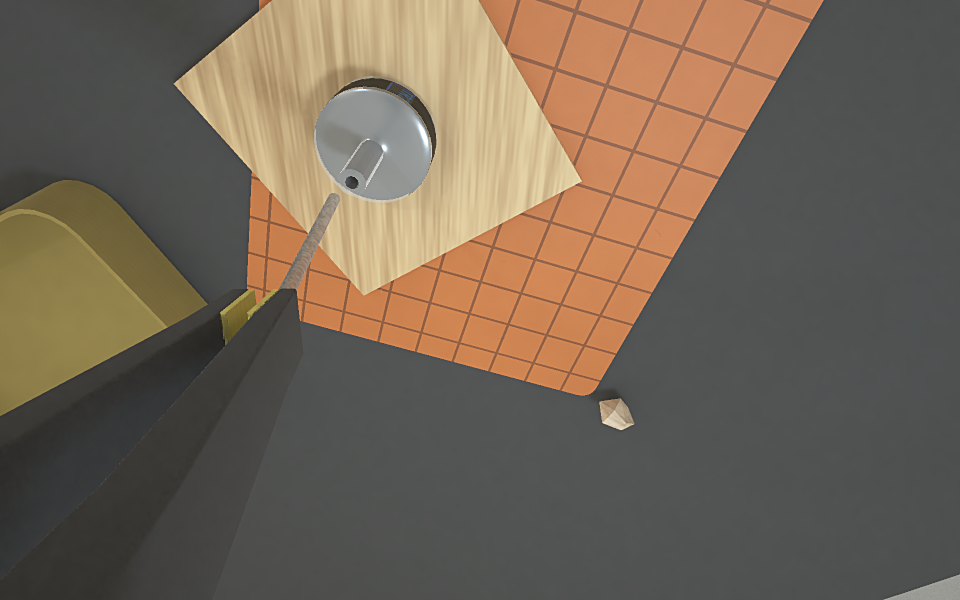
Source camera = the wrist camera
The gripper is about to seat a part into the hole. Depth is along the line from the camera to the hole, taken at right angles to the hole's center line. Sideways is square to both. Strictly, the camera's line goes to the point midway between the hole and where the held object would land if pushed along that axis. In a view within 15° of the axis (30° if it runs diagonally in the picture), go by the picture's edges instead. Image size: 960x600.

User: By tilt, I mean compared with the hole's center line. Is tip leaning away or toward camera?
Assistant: away
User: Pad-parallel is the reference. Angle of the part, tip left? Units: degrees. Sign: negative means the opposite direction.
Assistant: 0
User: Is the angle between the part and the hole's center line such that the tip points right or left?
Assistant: Left
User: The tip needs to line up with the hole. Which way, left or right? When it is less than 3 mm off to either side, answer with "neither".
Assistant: neither
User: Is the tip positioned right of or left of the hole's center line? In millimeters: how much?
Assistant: Left, 2 mm
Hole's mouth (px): [351, 182]
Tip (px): [334, 198]
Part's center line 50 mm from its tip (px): [301, 263]
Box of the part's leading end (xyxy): [328, 192, 340, 203]
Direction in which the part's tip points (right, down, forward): [-0.02, -0.54, 0.84]
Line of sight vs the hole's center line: 30°
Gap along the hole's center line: 15 mm
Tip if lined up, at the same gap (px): [341, 199]
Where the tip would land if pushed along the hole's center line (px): [344, 181]
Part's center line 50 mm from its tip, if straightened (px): [286, 272]
